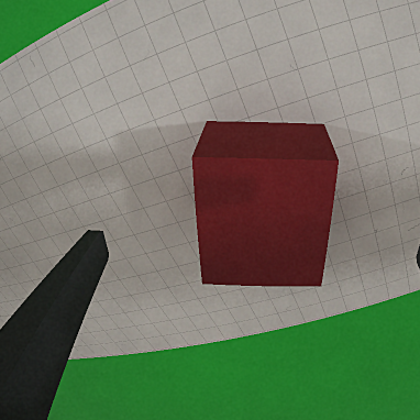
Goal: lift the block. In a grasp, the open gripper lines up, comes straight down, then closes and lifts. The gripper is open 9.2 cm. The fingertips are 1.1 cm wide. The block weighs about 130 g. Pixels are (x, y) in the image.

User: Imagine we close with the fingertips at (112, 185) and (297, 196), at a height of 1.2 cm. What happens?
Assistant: A finger hits the block on the way in.
